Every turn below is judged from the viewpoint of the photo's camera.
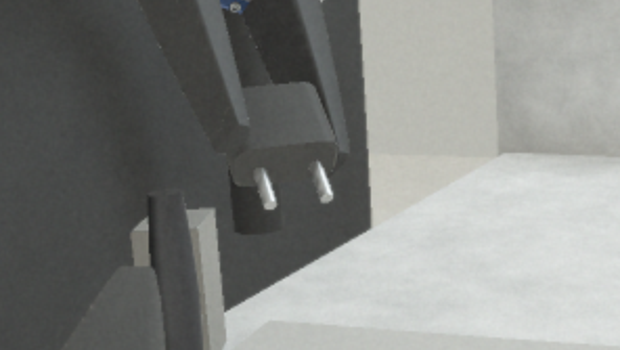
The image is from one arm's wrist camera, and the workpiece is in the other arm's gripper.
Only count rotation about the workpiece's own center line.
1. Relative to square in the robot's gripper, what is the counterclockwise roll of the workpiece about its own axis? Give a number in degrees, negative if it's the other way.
27
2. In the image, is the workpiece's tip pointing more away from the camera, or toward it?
toward
